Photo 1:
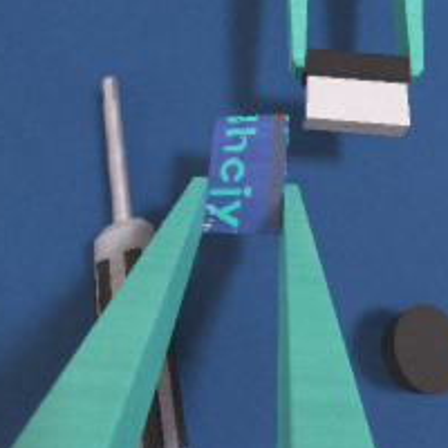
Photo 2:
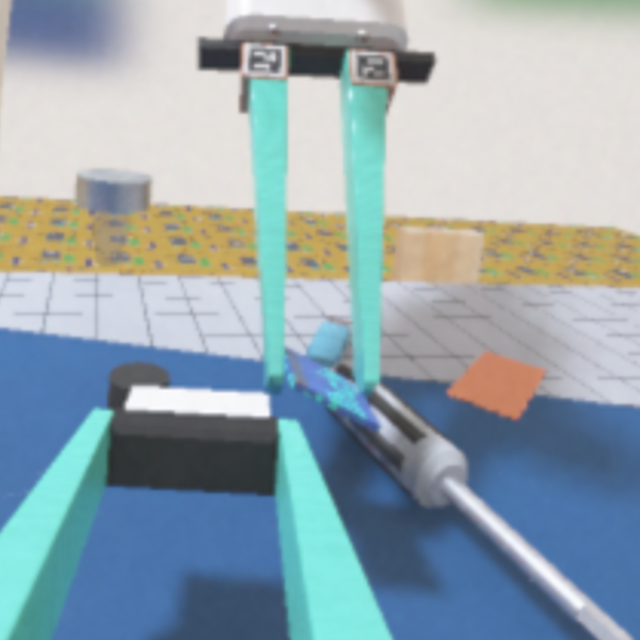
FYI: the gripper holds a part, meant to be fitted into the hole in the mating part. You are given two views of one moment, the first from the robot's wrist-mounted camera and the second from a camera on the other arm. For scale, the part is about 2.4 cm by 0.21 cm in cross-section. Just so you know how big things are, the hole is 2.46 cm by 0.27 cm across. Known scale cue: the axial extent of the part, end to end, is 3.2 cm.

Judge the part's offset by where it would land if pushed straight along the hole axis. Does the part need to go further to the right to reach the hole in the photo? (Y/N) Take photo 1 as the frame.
Y

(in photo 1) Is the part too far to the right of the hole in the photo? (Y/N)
N

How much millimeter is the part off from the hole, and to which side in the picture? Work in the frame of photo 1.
33 mm to the left

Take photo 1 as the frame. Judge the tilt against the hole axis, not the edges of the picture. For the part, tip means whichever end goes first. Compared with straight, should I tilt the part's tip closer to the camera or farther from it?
Farther from the camera.

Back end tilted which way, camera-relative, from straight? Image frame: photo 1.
Away from the camera.

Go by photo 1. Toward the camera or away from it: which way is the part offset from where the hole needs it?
Toward

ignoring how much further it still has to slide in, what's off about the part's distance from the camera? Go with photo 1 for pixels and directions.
it's too close
